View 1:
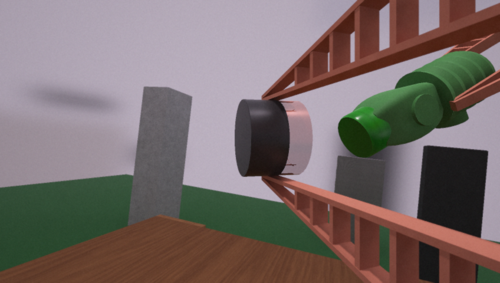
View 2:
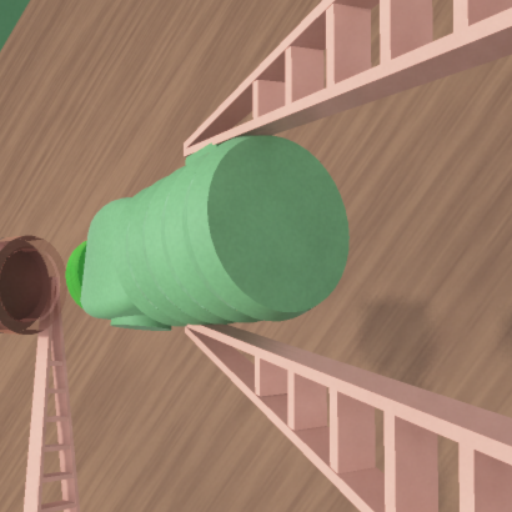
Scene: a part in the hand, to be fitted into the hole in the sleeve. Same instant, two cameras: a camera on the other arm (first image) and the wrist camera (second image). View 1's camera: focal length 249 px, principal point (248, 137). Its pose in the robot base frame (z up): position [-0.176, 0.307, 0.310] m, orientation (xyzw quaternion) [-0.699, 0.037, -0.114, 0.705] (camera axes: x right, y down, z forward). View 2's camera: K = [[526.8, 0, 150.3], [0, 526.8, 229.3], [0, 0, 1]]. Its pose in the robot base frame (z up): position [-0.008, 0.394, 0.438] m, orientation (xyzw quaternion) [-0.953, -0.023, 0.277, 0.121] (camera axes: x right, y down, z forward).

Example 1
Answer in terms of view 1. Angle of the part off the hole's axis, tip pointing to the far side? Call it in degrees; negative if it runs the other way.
-1

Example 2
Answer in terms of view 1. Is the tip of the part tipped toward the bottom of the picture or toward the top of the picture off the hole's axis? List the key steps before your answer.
Tip at (353, 137)
50 mm back along its center line: (427, 97)
If it were straight, that would be at (436, 137)
The difference has a component of 40.6 px toward the top of the picture
At about 1.9 px/mm, that's 40.6 / 1.9 = 21.4 mm
Its tail end leans asin(21.4 / 50) = 25° that way, so its tip points toward the bottom of the picture
=> down

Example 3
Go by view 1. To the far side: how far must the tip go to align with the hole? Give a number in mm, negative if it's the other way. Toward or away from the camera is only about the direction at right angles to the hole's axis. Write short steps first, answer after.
View 1: tip at (353, 137), hole at (294, 137)
View 2: tip at (102, 276), hole at (30, 284)
Let g be the gap along the axis, d the offset away from view 1's camera, and s the offset downward in view 1
s ≈ -0.1 mm
In view 1 it looks 27.8 mm out along the axis: 0.91 g - 0.41 d = 27.8
In view 2 it looks -2.0 mm across the axis (down is positive): -0.98 d + 0.18 s = -2.0
Solving: g = 31.5 mm, d = 2.0 mm
=> -2.0

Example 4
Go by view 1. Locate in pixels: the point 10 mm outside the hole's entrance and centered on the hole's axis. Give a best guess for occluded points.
(315, 137)

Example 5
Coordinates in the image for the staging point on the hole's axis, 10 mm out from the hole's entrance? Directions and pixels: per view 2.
(51, 284)

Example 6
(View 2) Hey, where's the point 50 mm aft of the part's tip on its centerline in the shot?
(191, 249)

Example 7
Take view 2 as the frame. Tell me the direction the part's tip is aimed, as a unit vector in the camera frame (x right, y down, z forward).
[-0.45, 0.19, 0.87]

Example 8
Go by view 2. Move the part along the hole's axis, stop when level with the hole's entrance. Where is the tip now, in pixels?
(31, 278)

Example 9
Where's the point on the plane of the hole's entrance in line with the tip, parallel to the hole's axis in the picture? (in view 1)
(292, 137)

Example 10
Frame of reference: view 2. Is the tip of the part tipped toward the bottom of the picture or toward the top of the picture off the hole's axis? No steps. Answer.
down

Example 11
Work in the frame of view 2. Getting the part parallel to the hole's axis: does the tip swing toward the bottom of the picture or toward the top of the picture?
up

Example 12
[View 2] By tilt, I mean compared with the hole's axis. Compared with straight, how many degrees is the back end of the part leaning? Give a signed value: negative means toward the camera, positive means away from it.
-25°
